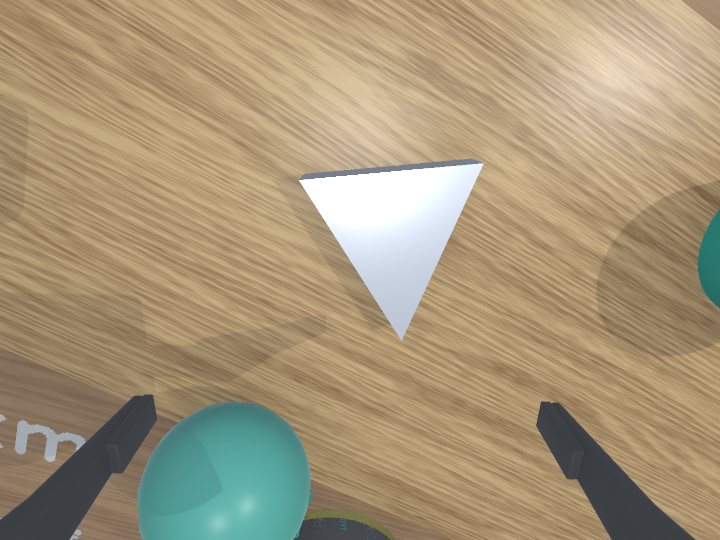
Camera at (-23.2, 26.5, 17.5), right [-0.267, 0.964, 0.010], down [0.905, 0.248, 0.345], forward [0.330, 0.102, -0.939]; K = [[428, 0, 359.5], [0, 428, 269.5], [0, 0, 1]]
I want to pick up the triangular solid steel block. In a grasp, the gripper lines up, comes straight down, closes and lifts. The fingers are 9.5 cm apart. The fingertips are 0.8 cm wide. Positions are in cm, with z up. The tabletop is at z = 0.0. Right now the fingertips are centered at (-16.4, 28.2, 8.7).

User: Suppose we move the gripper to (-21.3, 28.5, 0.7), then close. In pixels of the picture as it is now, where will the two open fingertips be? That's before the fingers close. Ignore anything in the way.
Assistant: (268, 173) and (513, 180)

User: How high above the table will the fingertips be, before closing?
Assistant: 0.7 cm

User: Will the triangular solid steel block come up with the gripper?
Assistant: Yes.

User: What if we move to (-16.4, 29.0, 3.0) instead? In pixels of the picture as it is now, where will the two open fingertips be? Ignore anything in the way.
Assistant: (244, 312) and (496, 317)

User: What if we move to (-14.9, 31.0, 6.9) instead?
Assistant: (269, 426) and (577, 431)

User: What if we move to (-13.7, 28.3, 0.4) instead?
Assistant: (233, 337) and (443, 341)

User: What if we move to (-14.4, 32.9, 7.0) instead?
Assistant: (326, 455) and (628, 459)

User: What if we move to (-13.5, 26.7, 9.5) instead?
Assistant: (70, 507) and (448, 511)

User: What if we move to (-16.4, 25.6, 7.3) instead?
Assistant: (83, 352) and (431, 358)

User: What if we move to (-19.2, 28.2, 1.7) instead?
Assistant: (245, 228) and (494, 234)

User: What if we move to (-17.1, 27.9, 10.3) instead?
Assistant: (111, 426) and (565, 433)
